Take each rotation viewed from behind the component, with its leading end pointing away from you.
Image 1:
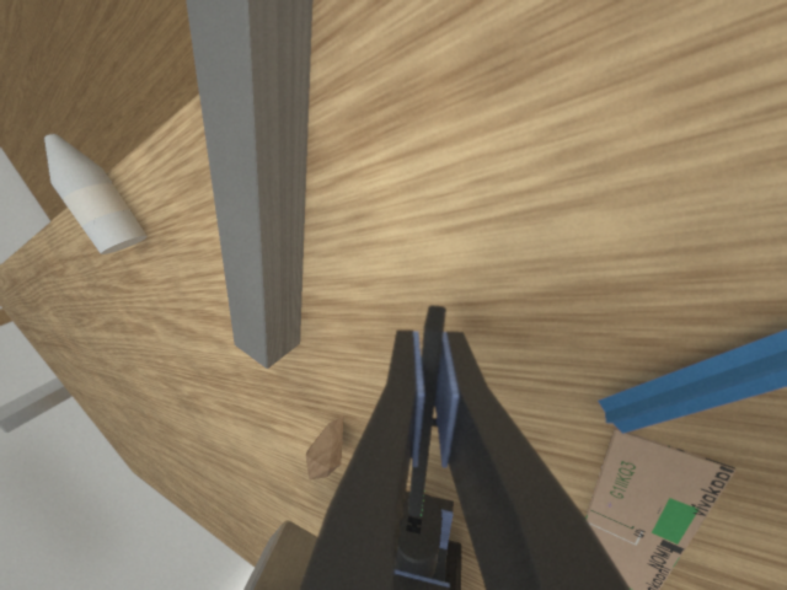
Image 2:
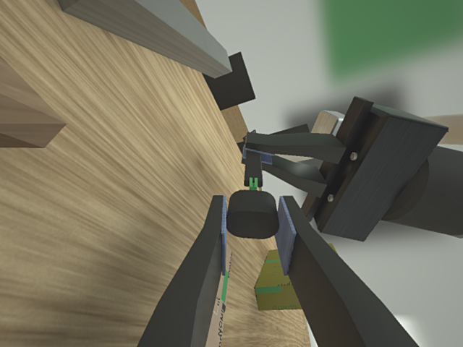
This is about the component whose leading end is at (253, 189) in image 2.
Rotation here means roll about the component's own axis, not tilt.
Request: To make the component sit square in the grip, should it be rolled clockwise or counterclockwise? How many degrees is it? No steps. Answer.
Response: counterclockwise, 11°
